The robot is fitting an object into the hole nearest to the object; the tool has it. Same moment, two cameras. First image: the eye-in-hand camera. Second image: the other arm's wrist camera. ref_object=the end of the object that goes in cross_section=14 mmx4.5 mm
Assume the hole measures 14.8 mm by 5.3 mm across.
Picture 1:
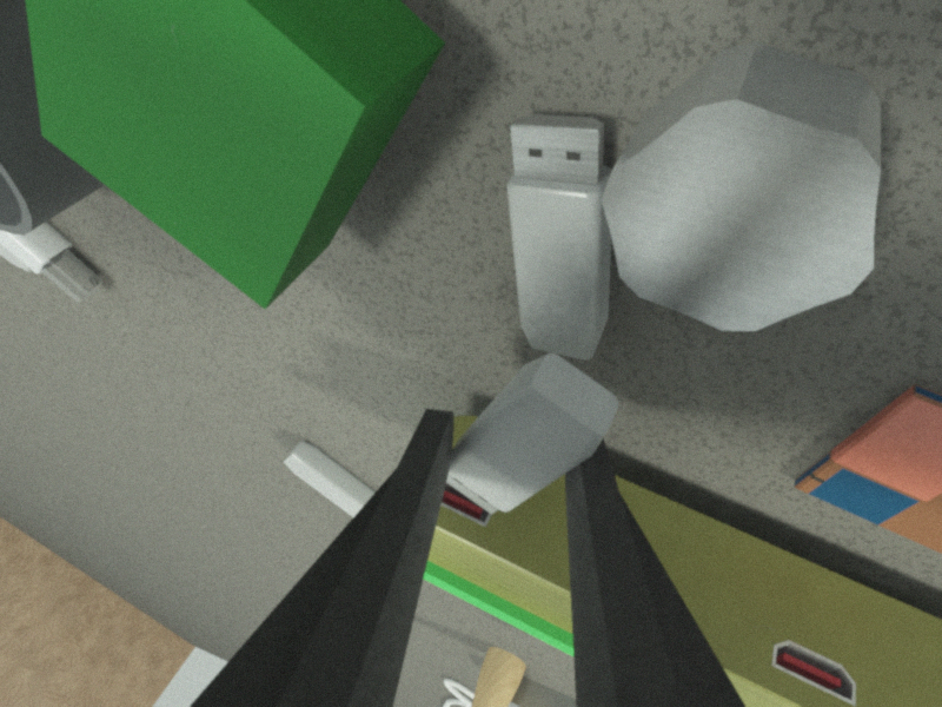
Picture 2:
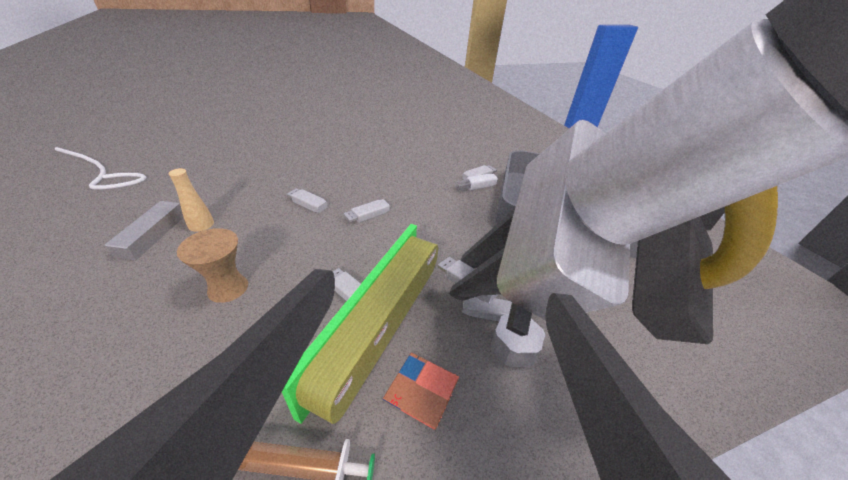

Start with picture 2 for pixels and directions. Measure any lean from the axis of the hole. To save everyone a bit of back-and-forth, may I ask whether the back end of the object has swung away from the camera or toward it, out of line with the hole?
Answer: Toward
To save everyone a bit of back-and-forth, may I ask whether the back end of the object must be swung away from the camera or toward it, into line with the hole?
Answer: Away
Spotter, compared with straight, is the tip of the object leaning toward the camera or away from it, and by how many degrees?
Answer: Away from the camera, 13°
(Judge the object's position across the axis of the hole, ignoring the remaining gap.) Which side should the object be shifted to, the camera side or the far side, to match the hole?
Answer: The far side, 2.3 mm.
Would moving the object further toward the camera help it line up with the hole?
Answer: No
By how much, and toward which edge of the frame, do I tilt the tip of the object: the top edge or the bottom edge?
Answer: 11° toward the bottom edge
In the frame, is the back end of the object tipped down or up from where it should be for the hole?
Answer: down
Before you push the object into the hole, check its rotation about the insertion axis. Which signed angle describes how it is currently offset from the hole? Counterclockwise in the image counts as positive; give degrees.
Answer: -3°
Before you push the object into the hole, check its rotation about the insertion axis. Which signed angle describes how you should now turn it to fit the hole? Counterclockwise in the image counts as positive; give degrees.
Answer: +3°
